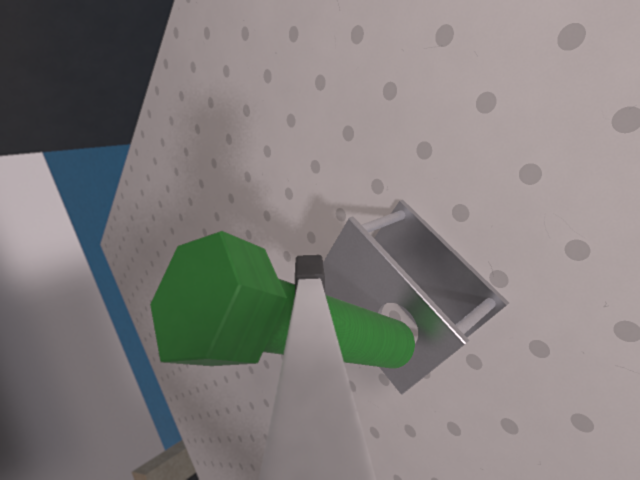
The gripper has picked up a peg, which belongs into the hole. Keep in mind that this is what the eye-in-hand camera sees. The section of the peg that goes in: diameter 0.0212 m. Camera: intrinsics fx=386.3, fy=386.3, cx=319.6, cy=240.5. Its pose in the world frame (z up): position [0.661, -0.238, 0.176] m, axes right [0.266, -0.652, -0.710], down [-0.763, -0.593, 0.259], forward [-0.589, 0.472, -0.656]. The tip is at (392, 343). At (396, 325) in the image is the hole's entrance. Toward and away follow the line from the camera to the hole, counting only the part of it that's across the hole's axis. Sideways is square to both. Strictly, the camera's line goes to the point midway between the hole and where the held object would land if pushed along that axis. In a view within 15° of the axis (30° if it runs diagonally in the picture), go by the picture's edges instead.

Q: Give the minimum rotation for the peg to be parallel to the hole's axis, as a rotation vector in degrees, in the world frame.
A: [13, -32, 0]
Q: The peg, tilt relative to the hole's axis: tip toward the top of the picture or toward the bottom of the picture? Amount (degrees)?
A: Down, 20 degrees
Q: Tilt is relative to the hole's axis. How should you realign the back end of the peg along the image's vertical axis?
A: Tilt it down
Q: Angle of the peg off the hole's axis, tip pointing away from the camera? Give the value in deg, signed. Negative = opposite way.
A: 28
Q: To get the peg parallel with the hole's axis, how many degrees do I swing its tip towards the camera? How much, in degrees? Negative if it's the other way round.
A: 28
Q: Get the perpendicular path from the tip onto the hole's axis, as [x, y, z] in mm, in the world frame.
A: [2.3, 4.6, 0.0]
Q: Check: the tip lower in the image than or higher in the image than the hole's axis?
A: Lower
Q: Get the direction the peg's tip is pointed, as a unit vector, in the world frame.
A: [-0.52, -0.21, -0.83]
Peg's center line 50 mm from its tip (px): (328, 328)
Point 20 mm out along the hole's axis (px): (369, 344)
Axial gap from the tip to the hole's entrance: 7.9 mm
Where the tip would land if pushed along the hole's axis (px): (402, 335)
